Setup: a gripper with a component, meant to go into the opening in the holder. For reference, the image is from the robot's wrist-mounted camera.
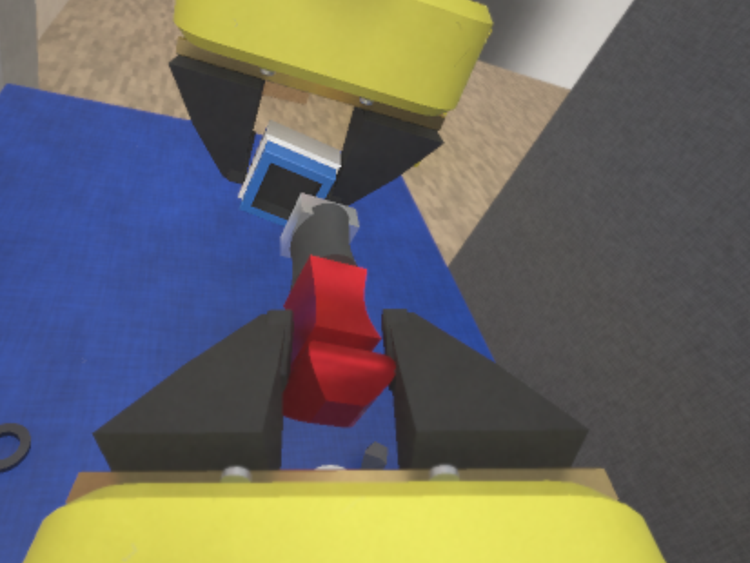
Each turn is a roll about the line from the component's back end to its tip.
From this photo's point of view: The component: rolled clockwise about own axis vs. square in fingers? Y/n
Yes
